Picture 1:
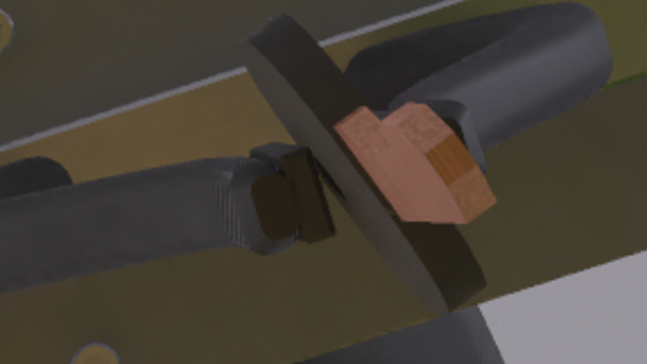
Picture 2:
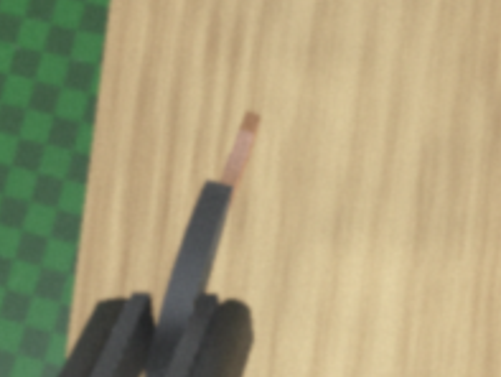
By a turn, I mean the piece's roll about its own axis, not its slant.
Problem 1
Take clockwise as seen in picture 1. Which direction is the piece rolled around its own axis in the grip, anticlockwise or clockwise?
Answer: anticlockwise
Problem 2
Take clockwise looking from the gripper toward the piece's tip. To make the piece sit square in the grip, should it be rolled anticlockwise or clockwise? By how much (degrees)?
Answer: anticlockwise, 19°
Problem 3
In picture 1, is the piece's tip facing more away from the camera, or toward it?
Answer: toward
